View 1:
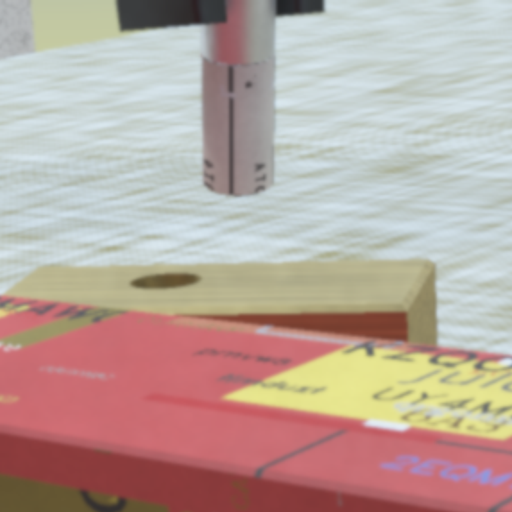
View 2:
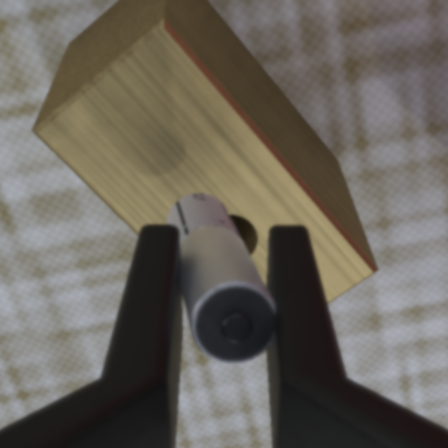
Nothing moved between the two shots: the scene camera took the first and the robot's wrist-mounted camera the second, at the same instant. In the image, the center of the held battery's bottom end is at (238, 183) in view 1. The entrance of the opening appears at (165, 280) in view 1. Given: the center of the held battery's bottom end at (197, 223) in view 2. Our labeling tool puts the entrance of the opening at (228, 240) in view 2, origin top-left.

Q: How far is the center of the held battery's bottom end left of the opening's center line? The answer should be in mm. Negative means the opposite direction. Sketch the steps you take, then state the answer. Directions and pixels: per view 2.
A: Tip at (197, 223), opening at (228, 240)
Gap along the axis ≈ 14.9 mm
Pushed straight in, it lands at (197, 184)
Its miss has a component of 28.7 px left
Scale that way ≈ 5.39 px/mm
Offset = 28.7 / 5.39 = 5.3 mm
So: 5.3

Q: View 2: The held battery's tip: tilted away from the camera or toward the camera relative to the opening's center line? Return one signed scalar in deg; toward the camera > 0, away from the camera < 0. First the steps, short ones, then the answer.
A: Tip at (197, 223)
30 mm back along its center line: (220, 284)
If it were straight, that would be at (199, 327)
The difference has a component of 39.0 px toward the camera
At about 6.18 px/mm, that's 39.0 / 6.18 = 6.3 mm
Its tail end leans asin(6.3 / 30) = 12° that way, so its tip points away from the camera
So: -12

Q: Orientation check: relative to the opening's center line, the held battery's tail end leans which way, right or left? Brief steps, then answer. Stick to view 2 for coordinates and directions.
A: Tip at (197, 223)
30 mm back along its center line: (220, 284)
If it were straight, that would be at (199, 327)
The difference has a component of 23.3 px right
At about 7.44 px/mm, that's 23.3 / 7.44 = 3.1 mm
Its tail end leans asin(3.1 / 30) = 6° that way, so its tip points left
So: Right

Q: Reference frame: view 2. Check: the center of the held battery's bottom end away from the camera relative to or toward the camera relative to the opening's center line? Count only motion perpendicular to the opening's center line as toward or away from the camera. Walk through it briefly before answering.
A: View 2: tip at (197, 223), opening at (228, 240)
View 1: tip at (238, 183), opening at (165, 280)
Let g be the gap along the axis, d the offset away from view 2's camera, and s the offset to the right in view 2
s ≈ -5.3 mm
In view 2 it looks -3.2 mm out along the axis: 0.49 g + 0.87 d + 0.03 s = -3.2
In view 1 it looks 13.3 mm out along the axis: 0.98 g + 0.17 d - 0.13 s = 13.3
Solving: g = 14.9 mm, d = -11.9 mm
So: Toward
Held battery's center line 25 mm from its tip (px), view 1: (238, 16)
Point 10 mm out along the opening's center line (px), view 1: (160, 215)
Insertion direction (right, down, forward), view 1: [0.08, 0.95, 0.32]
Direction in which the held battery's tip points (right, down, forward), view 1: [0.02, 0.85, 0.53]
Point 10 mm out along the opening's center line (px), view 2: (231, 267)
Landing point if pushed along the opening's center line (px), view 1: (244, 283)

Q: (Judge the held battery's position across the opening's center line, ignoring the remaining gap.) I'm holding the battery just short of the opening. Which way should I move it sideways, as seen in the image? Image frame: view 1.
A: Left.

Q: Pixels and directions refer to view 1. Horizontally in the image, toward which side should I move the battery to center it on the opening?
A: The left.
